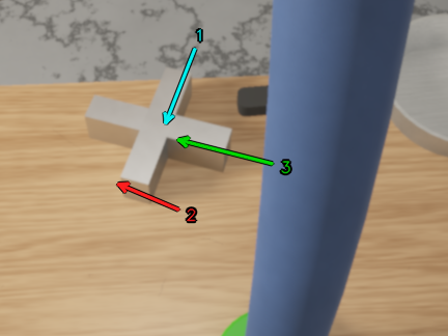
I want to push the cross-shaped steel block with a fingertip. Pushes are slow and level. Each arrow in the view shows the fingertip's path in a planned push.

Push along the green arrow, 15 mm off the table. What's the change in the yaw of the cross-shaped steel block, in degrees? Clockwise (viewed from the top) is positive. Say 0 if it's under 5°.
0
